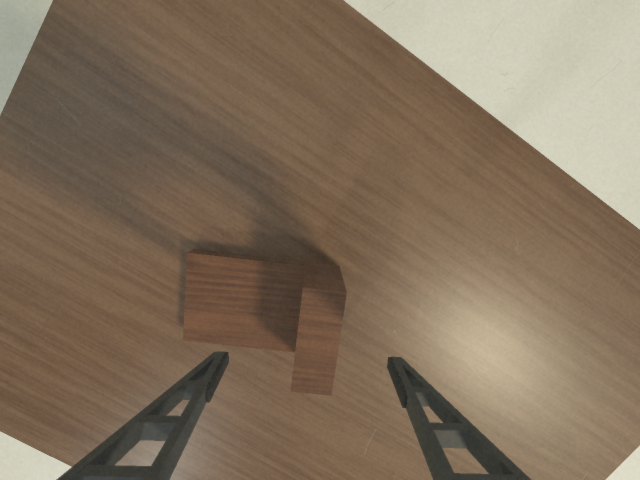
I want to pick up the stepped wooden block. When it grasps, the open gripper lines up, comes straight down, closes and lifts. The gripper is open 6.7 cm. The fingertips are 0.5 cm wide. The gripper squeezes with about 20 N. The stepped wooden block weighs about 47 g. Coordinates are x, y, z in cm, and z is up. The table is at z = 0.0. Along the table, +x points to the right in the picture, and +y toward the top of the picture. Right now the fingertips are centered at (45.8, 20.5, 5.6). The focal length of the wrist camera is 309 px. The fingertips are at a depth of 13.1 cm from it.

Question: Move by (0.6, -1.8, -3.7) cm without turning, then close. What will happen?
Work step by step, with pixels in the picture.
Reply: Open fingertips: (259, 349) and (381, 353)
Their height above the table: 2.0 cm
Way in: clear.
The fingers overlap it by 2.4 cm from their tips.
Width at the pads: 1.9 cm
Once gripped, the pads press on it head-on.
Weight: about 47 g
Center of mass: (285, 312), 2.5 cm horizontally from the middle of where it's gripped
The pads can hold that.
Answer: It's held firmly, and lifts cleanly.
